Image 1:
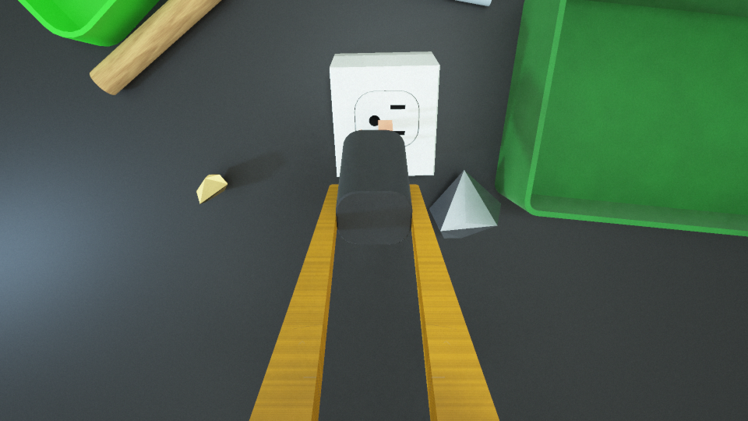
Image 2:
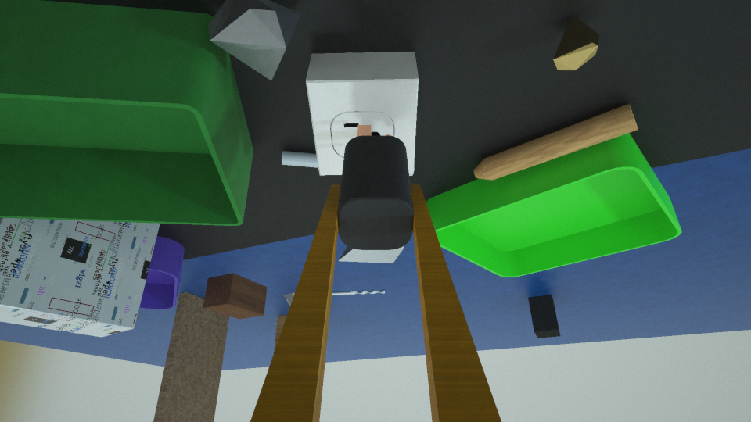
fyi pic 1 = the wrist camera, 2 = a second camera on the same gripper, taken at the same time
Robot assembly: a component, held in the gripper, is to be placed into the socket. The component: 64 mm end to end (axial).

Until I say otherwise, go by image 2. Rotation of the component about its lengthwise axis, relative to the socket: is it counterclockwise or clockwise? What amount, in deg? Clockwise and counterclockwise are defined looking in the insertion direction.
clockwise, 1°
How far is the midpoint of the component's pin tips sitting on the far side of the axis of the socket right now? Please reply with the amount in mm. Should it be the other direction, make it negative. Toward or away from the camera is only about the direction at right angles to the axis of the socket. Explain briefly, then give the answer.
Image 2: tip at (375, 138), socket at (362, 136)
Image 1: tip at (373, 133), socket at (386, 120)
Let g be the gap along the axis, d the offset away from image 2's camera, and s the offset to the right in image 2
s ≈ 6.1 mm
In image 2 it looks 0.8 mm out along the axis: 0.58 g + 0.82 d - 0.02 s = 0.8
In image 1 it looks 5.4 mm out along the axis: 0.32 g - 0.94 d - 0.11 s = 5.4
Solving: g = 7.2 mm, d = -4.0 mm
So: -4.0
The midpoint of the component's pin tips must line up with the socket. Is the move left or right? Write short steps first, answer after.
Tip at (375, 138), socket at (362, 136)
Gap along the axis ≈ 7.2 mm
Pushed straight in, it lands at (375, 129)
Its miss has a component of 12.6 px right
Scale that way ≈ 2.08 px/mm
Offset = 12.6 / 2.08 = 6.1 mm
So: left
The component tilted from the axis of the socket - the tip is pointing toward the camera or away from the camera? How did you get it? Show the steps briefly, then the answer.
If it were straight, the component would be seen about 36° from end-on
It's seen about 28° from end-on
Its rear end leans 36 - 28 = 8° toward the camera, so its tip points away from the camera
So: away
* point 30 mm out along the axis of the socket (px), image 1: (388, 143)
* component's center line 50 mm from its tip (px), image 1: (374, 196)
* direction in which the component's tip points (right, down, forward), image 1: [0.00, -0.61, 0.79]
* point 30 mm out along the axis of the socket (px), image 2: (361, 176)
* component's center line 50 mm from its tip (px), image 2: (375, 202)
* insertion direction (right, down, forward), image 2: [0.00, -0.71, 0.71]
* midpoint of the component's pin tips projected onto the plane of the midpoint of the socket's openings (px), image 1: (373, 128)
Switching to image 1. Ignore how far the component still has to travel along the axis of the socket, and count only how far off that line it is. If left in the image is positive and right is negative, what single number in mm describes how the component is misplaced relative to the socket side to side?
+6.3 mm
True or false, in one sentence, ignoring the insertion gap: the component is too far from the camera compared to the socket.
True, it is too far from the camera.
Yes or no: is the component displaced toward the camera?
No
